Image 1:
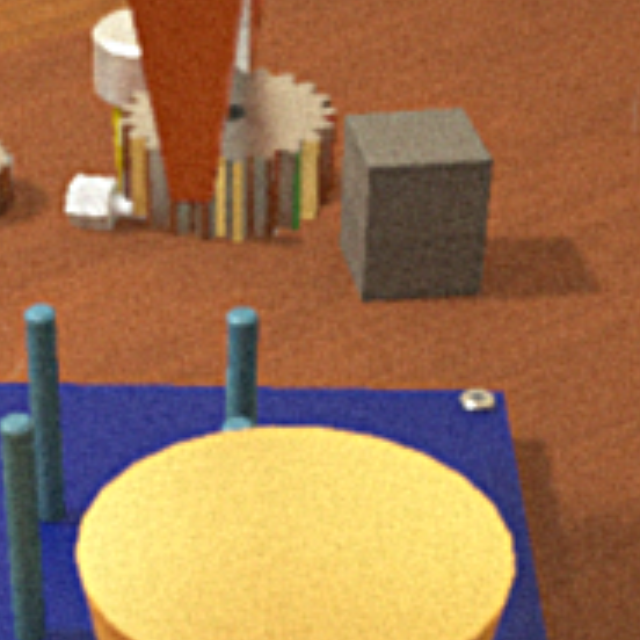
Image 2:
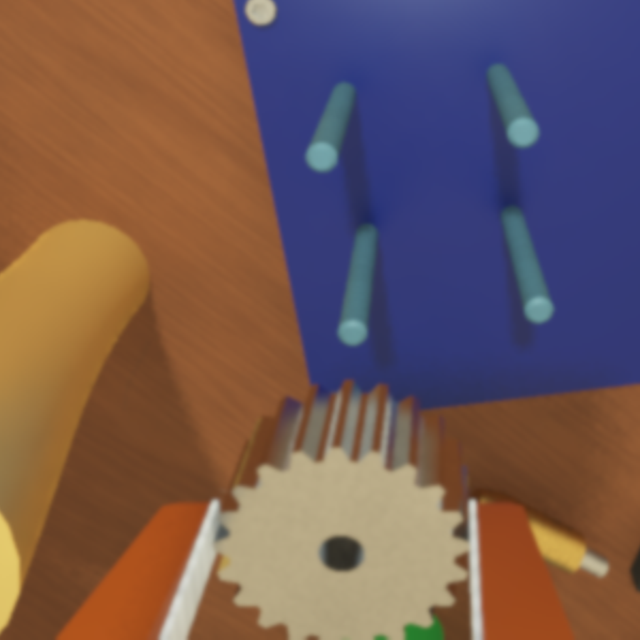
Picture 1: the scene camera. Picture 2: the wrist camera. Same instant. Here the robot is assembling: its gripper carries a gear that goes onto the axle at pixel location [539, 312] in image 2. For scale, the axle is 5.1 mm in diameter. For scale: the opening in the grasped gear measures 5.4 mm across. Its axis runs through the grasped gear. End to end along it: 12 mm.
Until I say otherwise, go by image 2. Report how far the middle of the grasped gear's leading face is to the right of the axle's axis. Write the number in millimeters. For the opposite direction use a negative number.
-29.9
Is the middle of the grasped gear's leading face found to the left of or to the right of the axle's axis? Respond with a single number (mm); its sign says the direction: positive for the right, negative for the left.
-29.9
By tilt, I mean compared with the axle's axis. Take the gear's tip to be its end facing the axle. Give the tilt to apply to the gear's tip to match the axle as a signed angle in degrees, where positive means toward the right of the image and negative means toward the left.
-2°
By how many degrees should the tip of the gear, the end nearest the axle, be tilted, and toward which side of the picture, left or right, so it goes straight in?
2° to the left
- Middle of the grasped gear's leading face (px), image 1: [227, 189]
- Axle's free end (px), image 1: [243, 312]
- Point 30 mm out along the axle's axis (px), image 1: [245, 144]
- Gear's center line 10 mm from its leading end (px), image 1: [227, 125]
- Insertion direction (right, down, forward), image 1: [0.02, 0.83, 0.56]
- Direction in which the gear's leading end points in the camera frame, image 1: [0.03, 0.81, 0.59]
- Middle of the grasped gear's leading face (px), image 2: [354, 477]
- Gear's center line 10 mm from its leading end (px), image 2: [343, 540]
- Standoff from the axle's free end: 36.8 mm
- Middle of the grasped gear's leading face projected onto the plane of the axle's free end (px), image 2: [370, 322]
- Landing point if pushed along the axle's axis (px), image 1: [225, 410]
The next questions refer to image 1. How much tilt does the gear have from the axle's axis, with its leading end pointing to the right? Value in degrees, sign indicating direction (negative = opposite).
0
